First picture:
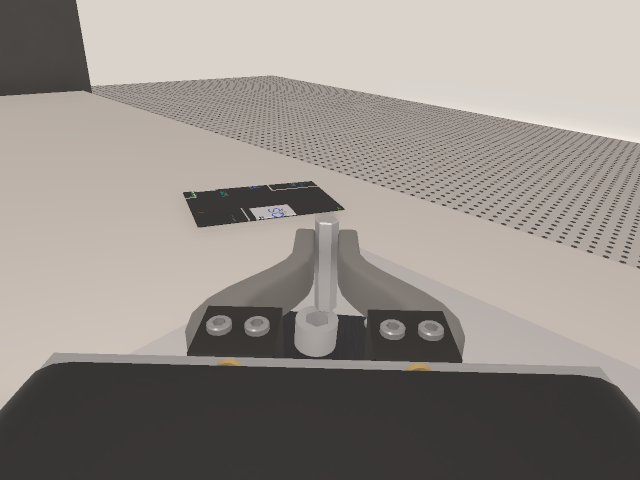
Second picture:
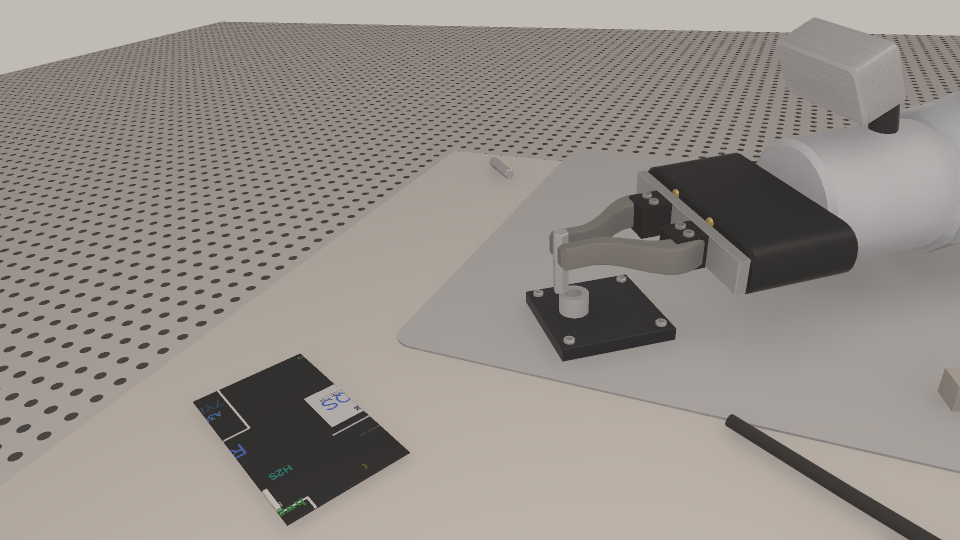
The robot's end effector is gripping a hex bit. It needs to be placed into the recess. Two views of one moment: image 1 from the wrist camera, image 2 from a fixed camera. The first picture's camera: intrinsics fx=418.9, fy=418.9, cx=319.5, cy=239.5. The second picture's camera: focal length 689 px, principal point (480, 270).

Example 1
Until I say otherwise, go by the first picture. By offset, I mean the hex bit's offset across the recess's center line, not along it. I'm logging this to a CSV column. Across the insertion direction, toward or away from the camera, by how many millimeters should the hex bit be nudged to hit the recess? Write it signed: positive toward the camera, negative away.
6

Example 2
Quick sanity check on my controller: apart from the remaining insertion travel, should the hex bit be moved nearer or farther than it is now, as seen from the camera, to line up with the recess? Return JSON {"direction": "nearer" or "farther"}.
{"direction": "nearer"}

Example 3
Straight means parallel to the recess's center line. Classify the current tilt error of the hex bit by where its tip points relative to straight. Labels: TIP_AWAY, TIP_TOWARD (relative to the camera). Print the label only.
TIP_TOWARD

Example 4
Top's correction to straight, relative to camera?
2° toward the camera.

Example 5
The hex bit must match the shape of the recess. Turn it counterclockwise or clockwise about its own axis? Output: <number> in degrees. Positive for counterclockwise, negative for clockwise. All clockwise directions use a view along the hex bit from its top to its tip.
-22

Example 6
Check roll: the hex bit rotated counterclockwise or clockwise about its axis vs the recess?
counterclockwise

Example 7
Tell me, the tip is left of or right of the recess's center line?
right

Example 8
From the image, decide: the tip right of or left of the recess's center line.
right
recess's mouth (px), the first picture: (317, 318)
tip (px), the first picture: (325, 307)
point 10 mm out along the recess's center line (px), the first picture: (319, 295)
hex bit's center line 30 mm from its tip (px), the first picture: (326, 232)
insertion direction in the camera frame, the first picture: [-0.07, 0.88, 0.46]
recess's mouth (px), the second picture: (574, 292)
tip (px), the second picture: (561, 290)
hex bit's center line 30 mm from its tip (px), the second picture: (560, 240)
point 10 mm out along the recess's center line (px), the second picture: (574, 275)
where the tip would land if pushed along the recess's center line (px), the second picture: (561, 292)
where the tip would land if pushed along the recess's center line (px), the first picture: (325, 308)

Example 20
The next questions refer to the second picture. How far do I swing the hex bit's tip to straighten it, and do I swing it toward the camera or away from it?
4°, toward the camera

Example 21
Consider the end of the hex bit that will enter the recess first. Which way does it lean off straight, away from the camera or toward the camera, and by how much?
Away from the camera, 4°
